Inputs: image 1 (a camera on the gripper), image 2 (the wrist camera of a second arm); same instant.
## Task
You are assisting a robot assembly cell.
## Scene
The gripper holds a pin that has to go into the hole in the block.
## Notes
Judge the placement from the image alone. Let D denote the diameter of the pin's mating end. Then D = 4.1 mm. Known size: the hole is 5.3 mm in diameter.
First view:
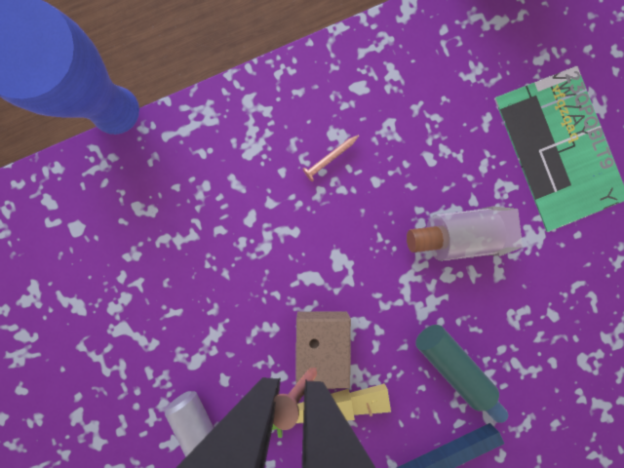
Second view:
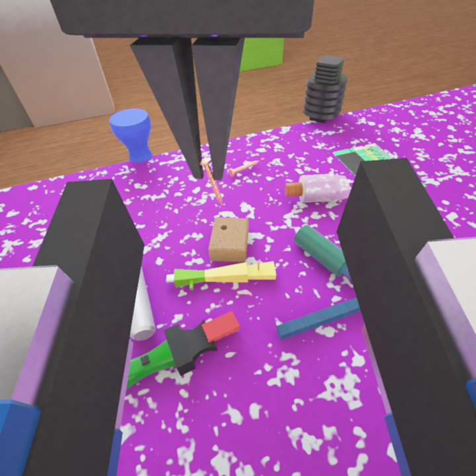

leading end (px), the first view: [315, 368]
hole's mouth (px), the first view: [314, 344]
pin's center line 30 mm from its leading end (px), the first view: [291, 400]
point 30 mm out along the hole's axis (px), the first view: [315, 374]
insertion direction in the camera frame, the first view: [-0.03, 0.01, 1.00]
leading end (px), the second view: [221, 204]
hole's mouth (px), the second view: [224, 227]
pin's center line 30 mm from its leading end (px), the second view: [208, 169]
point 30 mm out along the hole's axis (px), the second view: [221, 199]
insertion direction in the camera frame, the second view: [0.04, 0.68, 0.73]
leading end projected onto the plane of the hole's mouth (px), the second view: [224, 227]
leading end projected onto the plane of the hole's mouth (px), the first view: [314, 344]
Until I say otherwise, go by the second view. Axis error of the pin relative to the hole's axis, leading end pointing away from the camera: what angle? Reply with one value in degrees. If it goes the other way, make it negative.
-11
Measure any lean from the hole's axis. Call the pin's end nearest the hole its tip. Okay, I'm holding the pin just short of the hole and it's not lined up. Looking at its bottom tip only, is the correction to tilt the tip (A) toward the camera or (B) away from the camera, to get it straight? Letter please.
B
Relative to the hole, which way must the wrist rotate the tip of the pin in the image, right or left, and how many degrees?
Left, 14 degrees
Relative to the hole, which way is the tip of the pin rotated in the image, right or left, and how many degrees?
Right, 14 degrees
